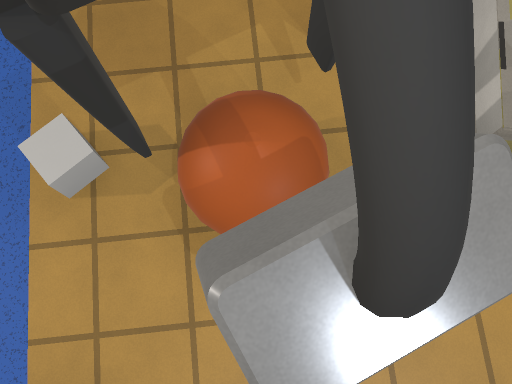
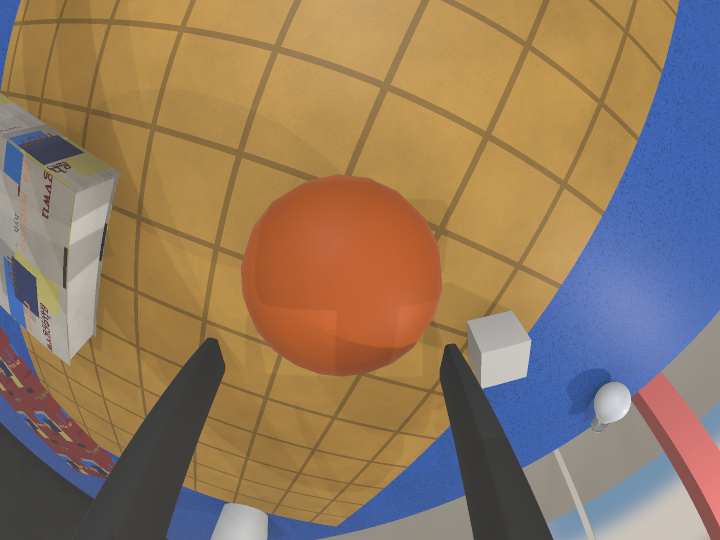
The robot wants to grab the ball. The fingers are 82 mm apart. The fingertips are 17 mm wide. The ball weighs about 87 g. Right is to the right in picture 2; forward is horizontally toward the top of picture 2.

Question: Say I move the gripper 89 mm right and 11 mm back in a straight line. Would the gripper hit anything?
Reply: Yes
